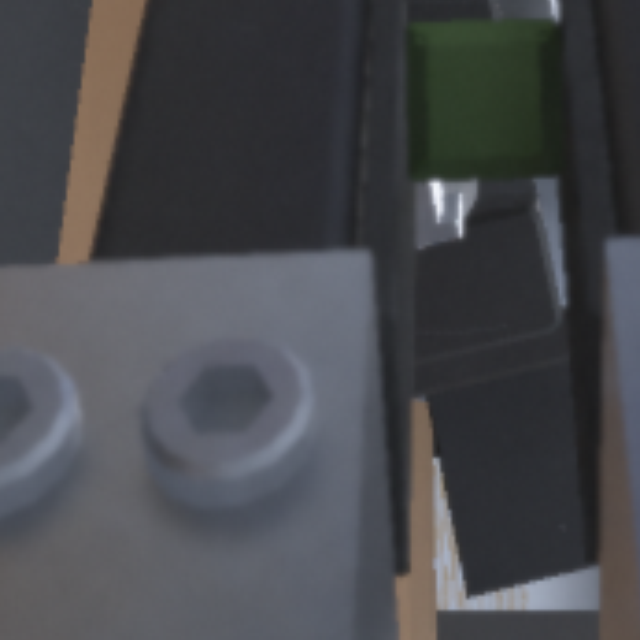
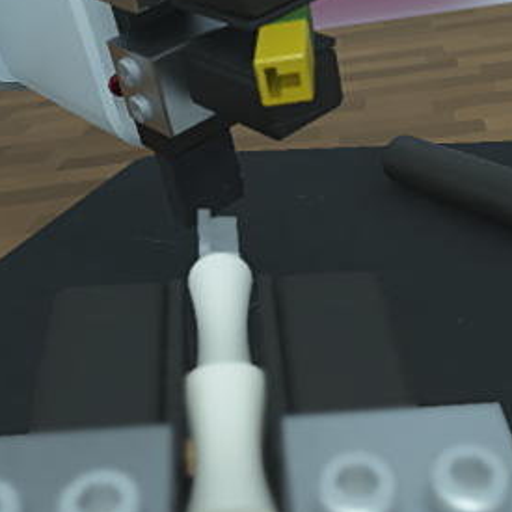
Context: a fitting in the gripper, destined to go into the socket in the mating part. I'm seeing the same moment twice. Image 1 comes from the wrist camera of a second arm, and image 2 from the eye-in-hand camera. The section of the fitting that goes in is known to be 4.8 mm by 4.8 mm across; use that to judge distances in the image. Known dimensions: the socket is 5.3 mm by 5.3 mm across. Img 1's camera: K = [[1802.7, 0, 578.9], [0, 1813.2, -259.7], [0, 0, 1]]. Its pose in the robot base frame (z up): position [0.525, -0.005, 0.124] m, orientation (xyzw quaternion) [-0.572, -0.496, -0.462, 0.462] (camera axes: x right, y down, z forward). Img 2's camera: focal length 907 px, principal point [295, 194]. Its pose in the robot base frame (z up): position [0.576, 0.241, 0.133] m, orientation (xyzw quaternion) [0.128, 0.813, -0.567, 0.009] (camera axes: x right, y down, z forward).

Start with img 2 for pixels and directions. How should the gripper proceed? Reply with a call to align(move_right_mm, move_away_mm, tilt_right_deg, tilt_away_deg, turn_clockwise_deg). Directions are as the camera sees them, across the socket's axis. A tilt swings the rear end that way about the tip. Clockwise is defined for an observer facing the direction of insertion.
align(6.6, -7.2, -7, 2, -10)

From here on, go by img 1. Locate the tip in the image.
[425, 214]

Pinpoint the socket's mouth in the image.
[484, 100]

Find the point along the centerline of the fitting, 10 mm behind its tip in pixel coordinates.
[428, 191]

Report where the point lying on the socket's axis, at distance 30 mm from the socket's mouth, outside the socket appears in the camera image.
[484, 101]

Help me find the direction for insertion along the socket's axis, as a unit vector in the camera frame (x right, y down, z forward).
[0.05, -0.20, -0.98]

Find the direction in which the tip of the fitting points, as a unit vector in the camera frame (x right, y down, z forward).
[0.06, -0.07, -1.00]

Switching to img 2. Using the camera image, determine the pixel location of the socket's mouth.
[283, 81]

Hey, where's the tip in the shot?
[217, 223]

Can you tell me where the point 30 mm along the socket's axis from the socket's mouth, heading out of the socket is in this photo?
[274, 188]

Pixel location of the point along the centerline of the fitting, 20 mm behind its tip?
[222, 323]

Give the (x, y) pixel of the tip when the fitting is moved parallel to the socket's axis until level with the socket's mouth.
[236, 116]

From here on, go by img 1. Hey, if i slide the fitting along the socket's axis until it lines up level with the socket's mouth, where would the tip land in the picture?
[411, 241]

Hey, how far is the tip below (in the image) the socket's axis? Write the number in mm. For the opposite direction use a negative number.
+8.7

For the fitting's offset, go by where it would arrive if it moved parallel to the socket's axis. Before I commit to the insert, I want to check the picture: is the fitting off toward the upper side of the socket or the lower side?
It's off toward the lower side in the picture.
